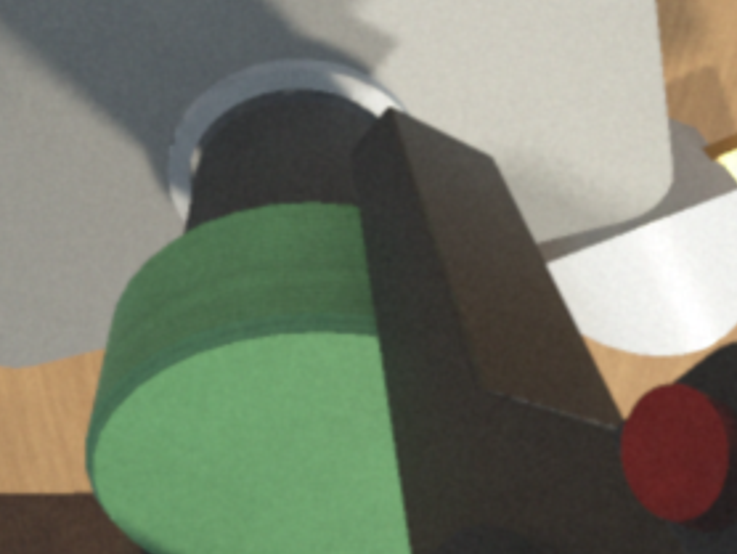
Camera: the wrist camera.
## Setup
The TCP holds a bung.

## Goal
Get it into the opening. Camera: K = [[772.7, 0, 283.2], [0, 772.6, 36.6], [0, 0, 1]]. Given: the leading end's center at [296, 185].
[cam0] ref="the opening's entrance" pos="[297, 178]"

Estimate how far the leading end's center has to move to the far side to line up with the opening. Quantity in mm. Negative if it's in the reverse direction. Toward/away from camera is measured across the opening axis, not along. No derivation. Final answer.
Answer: 0
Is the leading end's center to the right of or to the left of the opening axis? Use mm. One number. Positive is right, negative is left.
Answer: 0
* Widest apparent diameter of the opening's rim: 214 px
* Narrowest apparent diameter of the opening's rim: 167 px
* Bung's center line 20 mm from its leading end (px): [302, 310]
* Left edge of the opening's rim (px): [190, 183]
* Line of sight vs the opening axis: 40°
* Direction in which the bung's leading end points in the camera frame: [-0.02, -0.49, 0.87]
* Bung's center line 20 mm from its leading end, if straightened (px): [302, 310]
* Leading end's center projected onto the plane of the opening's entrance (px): [296, 178]
